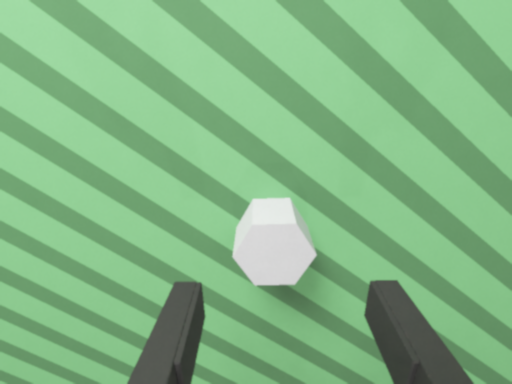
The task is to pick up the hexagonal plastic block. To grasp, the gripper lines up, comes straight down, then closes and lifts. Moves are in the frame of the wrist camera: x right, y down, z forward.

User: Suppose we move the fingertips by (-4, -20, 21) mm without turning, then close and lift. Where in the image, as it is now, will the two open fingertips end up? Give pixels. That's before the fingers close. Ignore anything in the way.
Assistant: (202, 237) and (338, 235)

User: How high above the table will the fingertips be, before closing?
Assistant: 17 mm

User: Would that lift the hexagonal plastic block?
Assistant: Yes.

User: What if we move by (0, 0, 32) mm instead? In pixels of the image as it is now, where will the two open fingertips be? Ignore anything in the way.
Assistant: (215, 274) and (341, 273)
